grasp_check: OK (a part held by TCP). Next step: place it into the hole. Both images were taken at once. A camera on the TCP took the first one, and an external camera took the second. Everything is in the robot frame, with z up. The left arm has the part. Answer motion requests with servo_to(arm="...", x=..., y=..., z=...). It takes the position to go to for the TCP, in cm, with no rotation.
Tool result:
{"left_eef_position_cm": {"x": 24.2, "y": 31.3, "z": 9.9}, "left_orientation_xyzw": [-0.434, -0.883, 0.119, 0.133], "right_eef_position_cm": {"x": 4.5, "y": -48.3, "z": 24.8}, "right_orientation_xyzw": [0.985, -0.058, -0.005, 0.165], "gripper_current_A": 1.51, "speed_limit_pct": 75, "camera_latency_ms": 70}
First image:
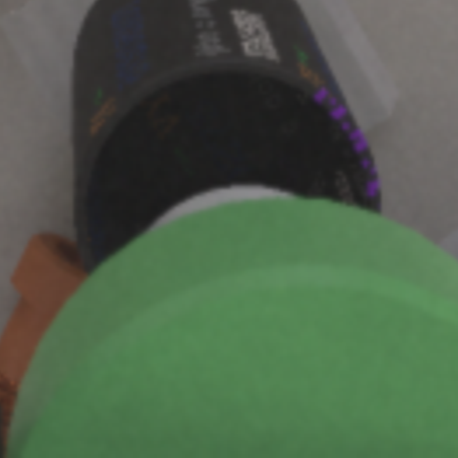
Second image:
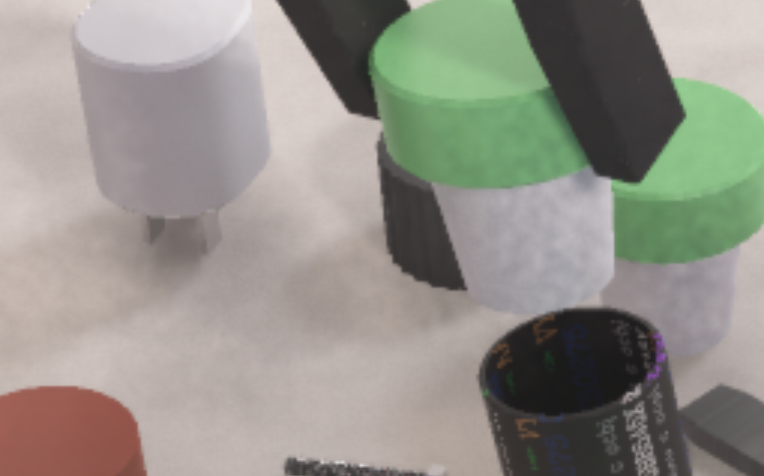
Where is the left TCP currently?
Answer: {"x": 24.2, "y": 31.3, "z": 9.9}
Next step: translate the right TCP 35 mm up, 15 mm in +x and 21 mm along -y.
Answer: servo_to(arm="right", x=6.0, y=-50.4, z=28.3)
